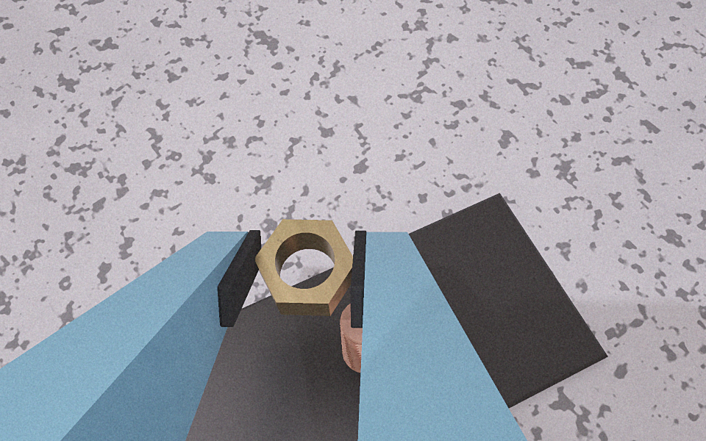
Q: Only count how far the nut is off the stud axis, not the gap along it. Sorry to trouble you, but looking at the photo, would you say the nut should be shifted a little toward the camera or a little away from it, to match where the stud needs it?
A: toward
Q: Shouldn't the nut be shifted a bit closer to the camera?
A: Yes
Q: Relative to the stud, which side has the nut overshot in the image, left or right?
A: Left
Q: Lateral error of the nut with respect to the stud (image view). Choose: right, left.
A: Left
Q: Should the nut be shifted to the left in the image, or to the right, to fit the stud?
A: It should be shifted to the right.
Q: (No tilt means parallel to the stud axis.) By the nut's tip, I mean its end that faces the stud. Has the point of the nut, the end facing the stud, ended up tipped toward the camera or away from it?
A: Away from it
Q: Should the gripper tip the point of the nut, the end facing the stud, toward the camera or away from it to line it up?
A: Toward the camera
